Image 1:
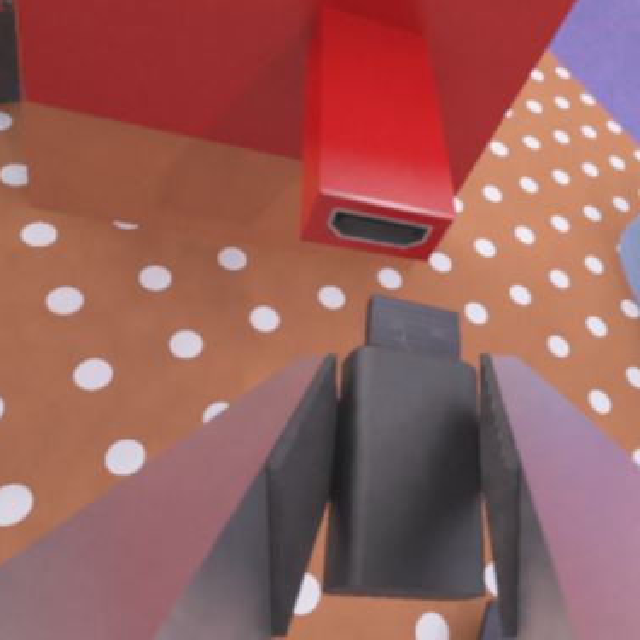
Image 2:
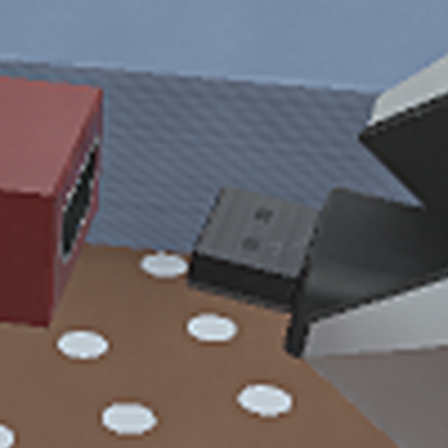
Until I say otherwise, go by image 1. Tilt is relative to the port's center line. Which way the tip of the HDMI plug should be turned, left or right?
It should be turned to the left.
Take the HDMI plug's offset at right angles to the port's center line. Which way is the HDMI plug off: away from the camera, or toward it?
away
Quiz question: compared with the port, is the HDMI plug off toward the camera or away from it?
Away from it
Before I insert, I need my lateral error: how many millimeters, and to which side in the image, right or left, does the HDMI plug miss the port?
4.0 mm, right
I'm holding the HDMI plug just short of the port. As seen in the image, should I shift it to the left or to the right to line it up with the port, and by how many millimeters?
To the left, 4.0 mm
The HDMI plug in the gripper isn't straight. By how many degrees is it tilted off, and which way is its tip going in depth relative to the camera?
4°, tip toward the camera
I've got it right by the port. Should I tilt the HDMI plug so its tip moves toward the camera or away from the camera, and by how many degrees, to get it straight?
Tip away from the camera, 4°
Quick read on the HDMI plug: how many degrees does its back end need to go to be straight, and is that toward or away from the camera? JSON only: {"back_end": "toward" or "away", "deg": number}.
{"back_end": "toward", "deg": 4}
